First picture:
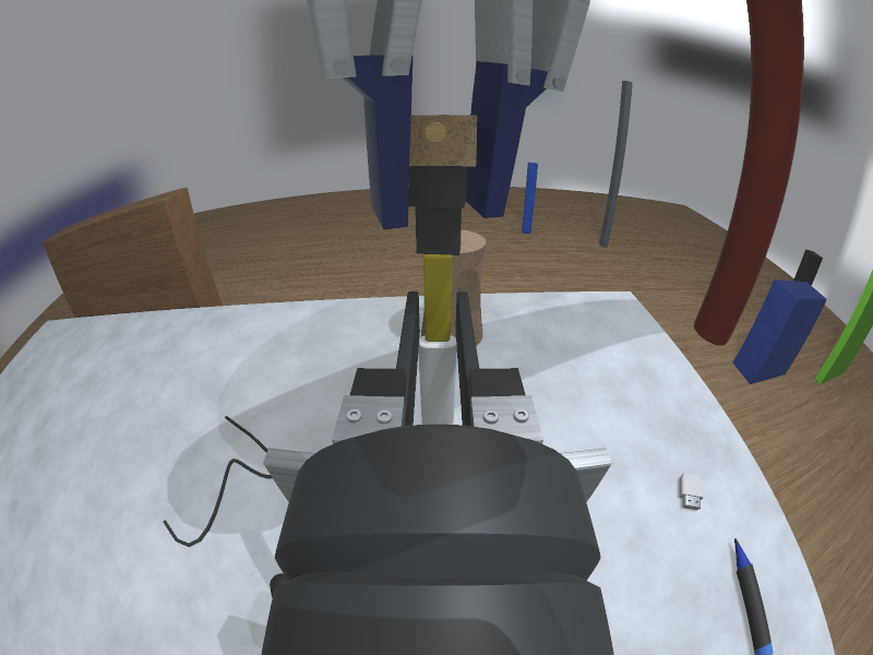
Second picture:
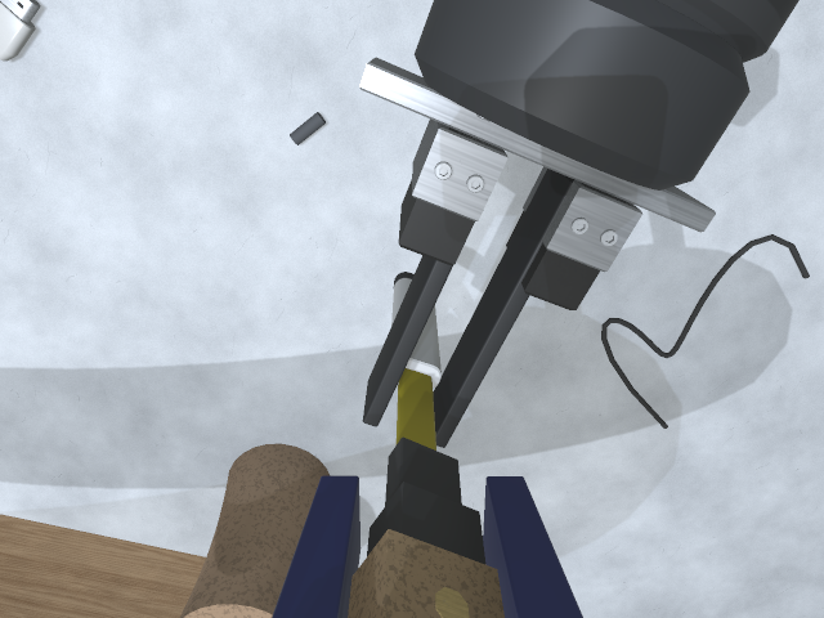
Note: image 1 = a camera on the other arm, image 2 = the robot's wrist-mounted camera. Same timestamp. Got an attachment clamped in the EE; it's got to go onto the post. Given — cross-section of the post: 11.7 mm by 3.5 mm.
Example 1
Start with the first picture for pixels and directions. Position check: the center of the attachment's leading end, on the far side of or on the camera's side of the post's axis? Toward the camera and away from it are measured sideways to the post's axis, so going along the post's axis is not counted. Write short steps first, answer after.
The first picture: leading end at [438, 251], post at [437, 254]
The second picture: leading end at [423, 458], post at [416, 464]
Let g be the gap along the axis, d the offset away from the first picture's camera, and s the offset to the right in the first picture
s ≈ 0.5 mm
In the first picture it looks 1.2 mm out along the axis: 0.92 g + 0.39 d = 1.2
In the second picture it looks -1.5 mm out along the axis: 0.67 g + 0.68 d - 0.28 s = -1.5
Solving: g = 3.7 mm, d = -5.6 mm
So: Camera's side
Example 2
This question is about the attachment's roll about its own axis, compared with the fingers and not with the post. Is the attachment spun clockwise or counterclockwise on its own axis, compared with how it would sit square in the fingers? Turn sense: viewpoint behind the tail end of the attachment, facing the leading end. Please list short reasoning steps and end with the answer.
Across its leading end, its midline runs from [417, 250] to [460, 252]
Square in the fingers, that would run from [418, 253] to [458, 248]
So it's rolled about 28° clockwise
So: Clockwise
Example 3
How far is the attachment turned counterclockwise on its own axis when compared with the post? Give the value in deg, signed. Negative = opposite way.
-7
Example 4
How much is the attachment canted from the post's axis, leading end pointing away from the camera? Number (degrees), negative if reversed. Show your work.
If it were straight, the attachment would be seen about 68° from end-on
It's seen about 70° from end-on
Its tail end leans 70 - 68 = 2° away from the camera, so its leading end points towards the camera
So: -2
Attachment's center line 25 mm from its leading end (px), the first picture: [438, 186]
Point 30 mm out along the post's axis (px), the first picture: [437, 180]
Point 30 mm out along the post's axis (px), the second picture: [418, 562]
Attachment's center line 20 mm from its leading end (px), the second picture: [423, 523]
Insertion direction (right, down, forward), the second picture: [0.00, -0.44, 0.90]
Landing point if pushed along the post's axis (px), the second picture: [423, 448]
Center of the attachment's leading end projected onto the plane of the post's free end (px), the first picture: [438, 259]
